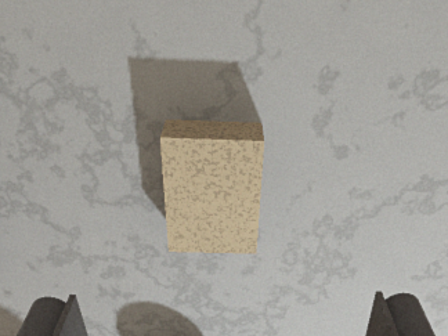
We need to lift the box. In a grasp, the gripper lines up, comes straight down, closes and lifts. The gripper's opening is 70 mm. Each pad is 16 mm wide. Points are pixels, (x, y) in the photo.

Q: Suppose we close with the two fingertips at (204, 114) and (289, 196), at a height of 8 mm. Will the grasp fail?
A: Yes
